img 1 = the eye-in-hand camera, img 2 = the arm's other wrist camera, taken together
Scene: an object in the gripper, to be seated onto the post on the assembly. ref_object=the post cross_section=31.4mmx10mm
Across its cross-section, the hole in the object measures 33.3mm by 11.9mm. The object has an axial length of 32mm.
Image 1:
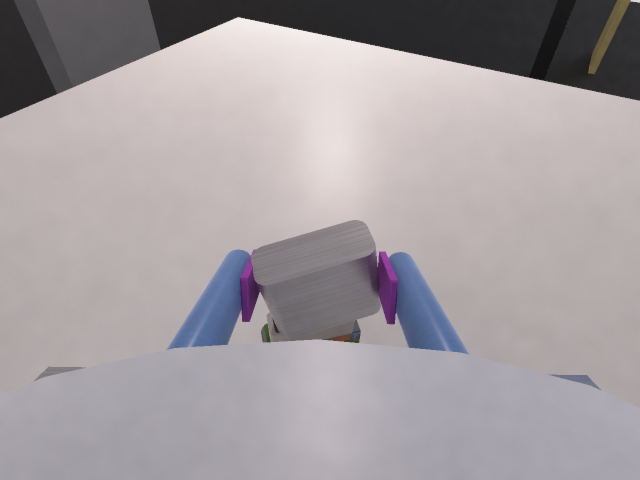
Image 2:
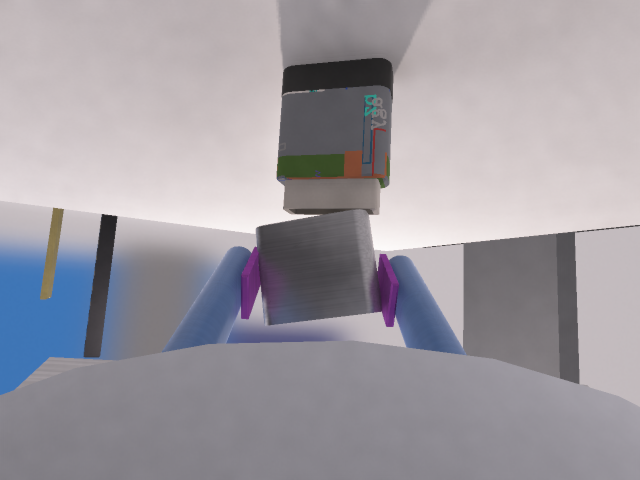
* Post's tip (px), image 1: (310, 315)
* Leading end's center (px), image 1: (327, 308)
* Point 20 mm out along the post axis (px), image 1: (310, 280)
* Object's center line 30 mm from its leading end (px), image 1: (313, 254)
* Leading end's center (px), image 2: (312, 222)
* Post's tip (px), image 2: (331, 211)
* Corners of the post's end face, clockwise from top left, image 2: (281, 208), (376, 208), (379, 215), (291, 214)
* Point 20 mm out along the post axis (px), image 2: (328, 271)
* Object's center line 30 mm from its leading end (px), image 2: (323, 312)
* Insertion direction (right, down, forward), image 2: [0.05, -0.99, 0.14]
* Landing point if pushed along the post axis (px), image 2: (313, 211)
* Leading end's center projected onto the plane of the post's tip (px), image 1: (327, 314)
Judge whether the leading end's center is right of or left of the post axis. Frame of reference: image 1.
Right
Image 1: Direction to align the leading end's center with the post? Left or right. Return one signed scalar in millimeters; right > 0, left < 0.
-6.1
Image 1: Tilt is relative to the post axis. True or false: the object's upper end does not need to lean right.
false
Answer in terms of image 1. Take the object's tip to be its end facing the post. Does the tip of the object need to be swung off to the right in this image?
No.
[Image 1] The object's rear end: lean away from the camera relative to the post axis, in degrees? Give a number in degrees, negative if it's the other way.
-2.6
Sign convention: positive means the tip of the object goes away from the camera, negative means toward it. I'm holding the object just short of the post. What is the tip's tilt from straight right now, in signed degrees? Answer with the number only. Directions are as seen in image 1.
2.6
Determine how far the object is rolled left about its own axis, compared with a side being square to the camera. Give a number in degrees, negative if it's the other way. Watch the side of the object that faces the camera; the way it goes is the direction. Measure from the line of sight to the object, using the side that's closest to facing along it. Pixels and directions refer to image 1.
-1.5
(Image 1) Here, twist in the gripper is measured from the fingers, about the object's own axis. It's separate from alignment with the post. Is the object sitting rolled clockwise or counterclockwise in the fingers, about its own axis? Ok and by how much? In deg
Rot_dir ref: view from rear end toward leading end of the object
Counterclockwise, 14.3°
